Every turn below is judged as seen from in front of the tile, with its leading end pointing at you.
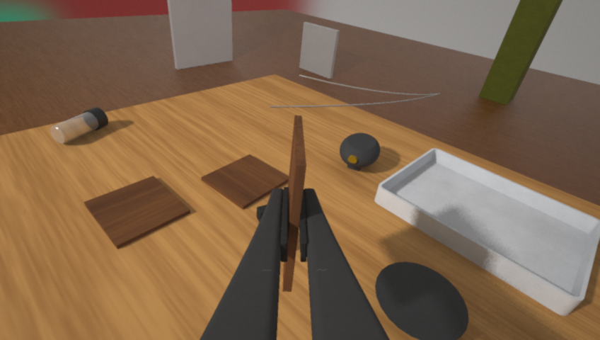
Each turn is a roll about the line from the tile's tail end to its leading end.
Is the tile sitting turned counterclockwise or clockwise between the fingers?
Counterclockwise

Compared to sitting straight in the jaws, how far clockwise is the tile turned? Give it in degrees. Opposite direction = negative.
-5
